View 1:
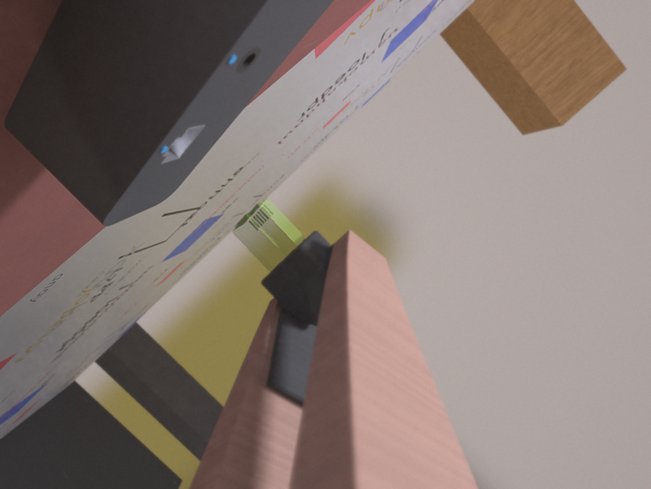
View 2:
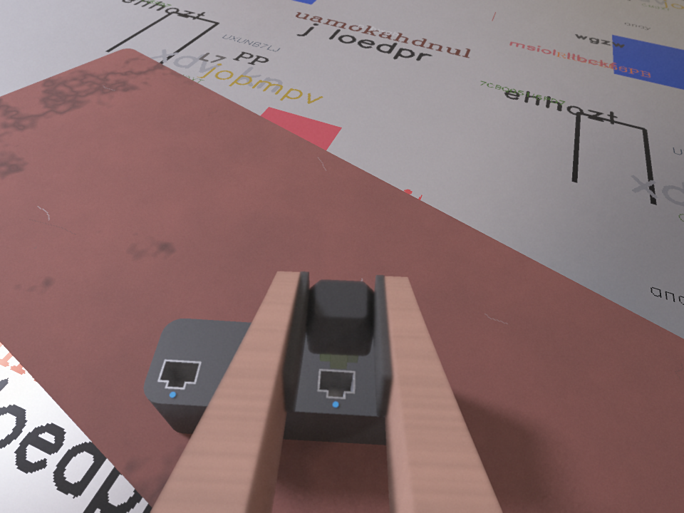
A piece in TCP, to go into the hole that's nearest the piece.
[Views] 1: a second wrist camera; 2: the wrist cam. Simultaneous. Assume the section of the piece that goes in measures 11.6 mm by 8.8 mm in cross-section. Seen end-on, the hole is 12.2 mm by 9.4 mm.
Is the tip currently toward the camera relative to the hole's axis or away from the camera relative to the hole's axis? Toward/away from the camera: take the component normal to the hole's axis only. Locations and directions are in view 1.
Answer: toward
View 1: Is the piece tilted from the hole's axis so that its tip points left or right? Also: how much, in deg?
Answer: 0°
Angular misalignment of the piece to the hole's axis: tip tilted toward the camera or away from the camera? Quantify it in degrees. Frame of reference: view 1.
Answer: 4° away
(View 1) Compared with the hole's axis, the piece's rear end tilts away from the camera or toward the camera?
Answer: toward
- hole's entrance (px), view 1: [183, 144]
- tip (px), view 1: [249, 214]
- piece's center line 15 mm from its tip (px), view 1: [288, 255]
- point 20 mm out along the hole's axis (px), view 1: [236, 199]
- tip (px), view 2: [339, 352]
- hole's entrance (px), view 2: [336, 381]
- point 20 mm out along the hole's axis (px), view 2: [339, 357]
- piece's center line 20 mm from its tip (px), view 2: [340, 323]
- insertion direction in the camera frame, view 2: [-0.06, 0.62, 0.78]
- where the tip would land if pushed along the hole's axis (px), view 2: [335, 383]
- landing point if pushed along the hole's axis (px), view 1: [182, 143]
